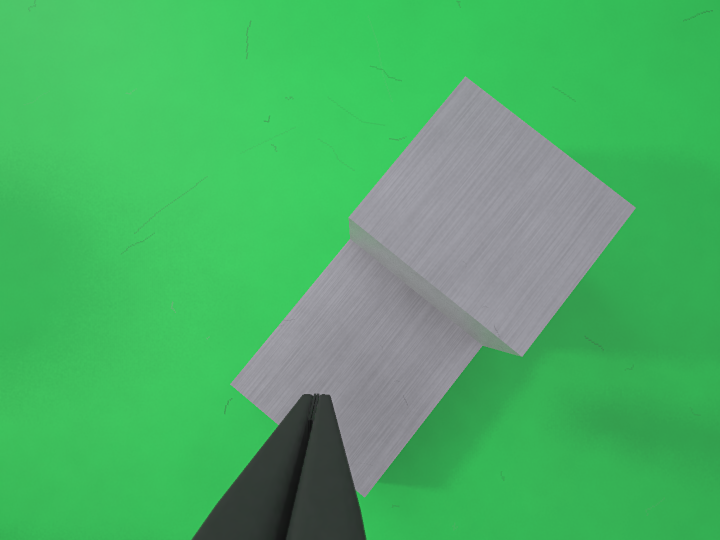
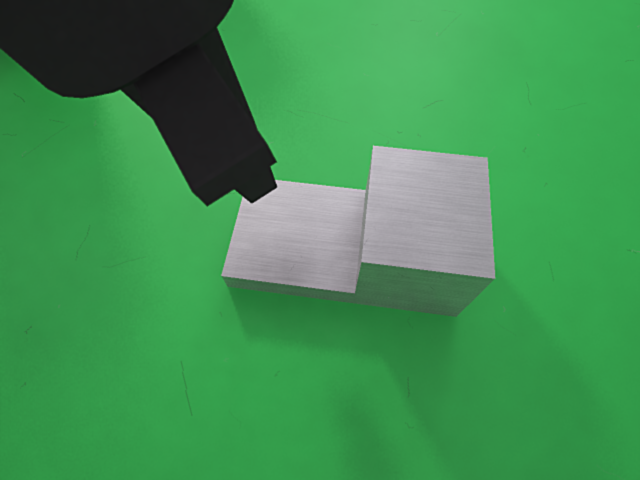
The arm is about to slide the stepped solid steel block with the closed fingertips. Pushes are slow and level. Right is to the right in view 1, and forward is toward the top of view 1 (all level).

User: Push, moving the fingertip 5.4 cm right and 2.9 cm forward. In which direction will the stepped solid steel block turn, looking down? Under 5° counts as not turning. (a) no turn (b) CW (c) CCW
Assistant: c
